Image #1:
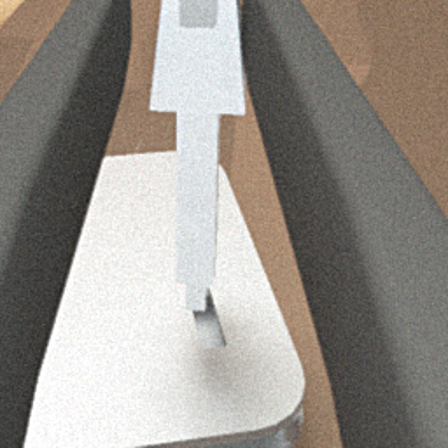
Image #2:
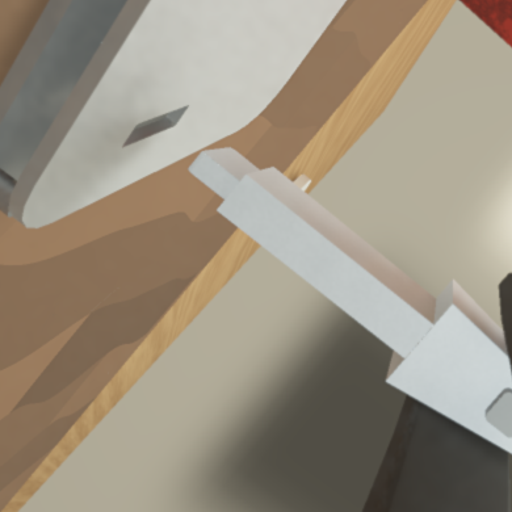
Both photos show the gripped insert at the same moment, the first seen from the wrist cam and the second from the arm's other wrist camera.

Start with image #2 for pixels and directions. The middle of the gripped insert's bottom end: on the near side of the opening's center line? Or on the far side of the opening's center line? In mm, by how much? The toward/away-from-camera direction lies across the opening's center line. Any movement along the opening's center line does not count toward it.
2.7 mm to the near side

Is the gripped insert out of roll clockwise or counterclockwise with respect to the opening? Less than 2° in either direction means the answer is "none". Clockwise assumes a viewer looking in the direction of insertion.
Clockwise

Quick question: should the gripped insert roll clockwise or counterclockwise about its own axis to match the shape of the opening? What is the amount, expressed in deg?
14° counterclockwise

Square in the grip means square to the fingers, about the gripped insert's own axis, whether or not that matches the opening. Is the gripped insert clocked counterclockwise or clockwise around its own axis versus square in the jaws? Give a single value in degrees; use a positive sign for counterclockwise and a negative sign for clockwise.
-4

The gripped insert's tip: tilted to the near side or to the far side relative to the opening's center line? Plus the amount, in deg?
0°

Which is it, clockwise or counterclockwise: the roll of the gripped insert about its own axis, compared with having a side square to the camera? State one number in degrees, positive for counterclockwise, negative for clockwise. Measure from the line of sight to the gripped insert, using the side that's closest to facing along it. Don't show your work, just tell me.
13
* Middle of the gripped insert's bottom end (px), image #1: (197, 283)
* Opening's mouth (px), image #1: (206, 316)
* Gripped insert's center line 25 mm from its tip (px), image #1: (198, 187)
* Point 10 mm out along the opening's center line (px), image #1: (206, 280)
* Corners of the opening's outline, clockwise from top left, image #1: (186, 289), (209, 286), (227, 346), (202, 349)
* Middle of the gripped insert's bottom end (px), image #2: (210, 157)
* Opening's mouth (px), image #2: (157, 125)
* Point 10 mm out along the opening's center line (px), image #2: (203, 161)
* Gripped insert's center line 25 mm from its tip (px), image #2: (321, 246)
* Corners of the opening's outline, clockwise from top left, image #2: (136, 124), (190, 104), (175, 126), (120, 148)
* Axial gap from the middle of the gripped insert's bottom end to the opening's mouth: 11.0 mm
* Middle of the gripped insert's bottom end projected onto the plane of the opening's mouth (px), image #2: (159, 116)
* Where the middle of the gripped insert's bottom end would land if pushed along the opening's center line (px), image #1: (197, 323)
